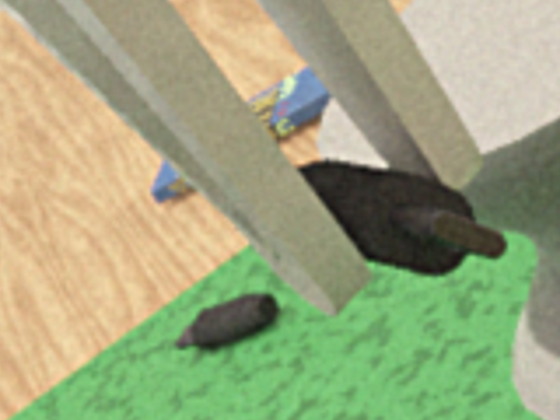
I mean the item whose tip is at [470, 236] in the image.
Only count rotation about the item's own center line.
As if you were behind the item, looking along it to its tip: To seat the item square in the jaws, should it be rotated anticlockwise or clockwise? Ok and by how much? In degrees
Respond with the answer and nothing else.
anticlockwise, 28°
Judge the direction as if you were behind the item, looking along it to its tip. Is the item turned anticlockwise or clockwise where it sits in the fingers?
clockwise
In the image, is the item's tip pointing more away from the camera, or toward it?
toward
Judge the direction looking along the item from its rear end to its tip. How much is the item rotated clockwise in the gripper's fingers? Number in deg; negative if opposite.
+28
